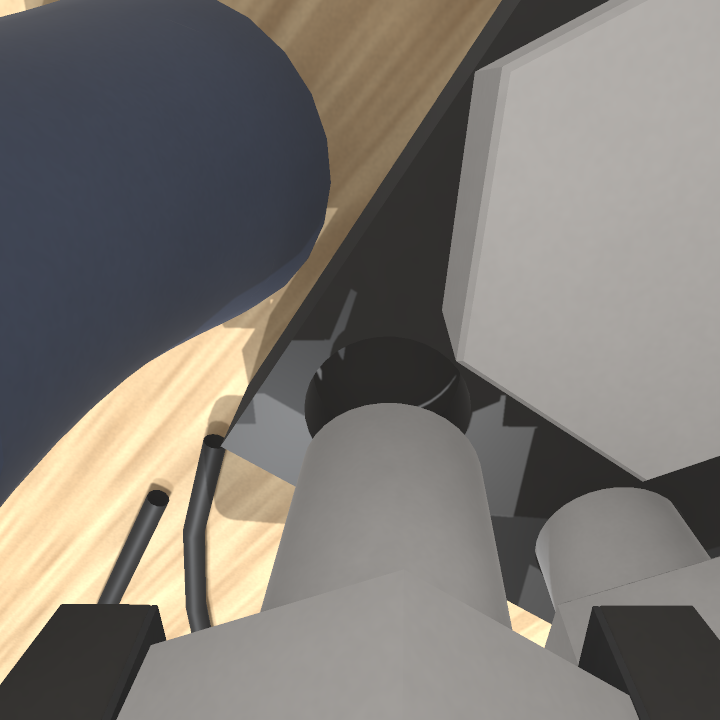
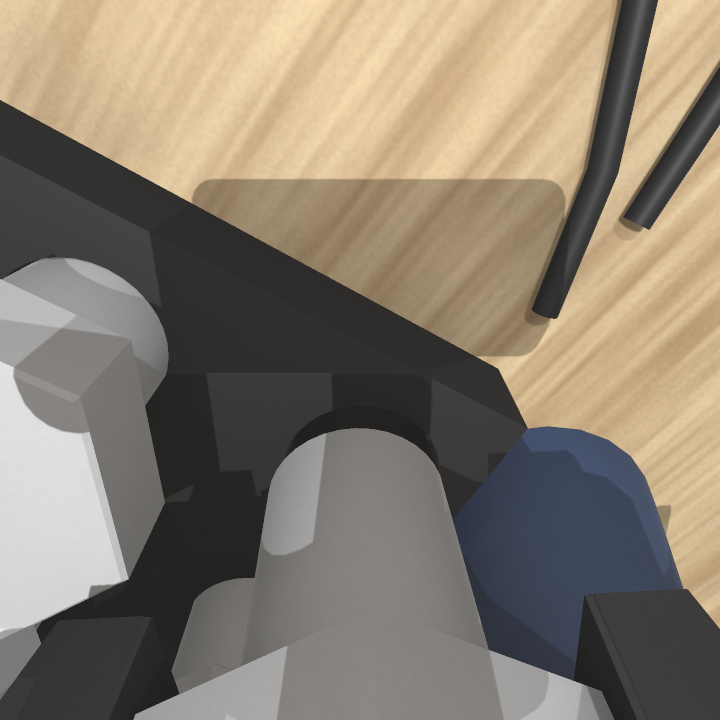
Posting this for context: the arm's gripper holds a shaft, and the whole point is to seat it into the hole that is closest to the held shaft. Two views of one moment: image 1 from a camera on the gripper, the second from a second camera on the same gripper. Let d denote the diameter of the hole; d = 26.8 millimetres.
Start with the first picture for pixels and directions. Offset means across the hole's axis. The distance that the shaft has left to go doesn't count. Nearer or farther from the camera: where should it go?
nearer
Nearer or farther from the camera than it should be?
farther
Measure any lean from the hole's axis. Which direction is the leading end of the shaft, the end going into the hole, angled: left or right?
right
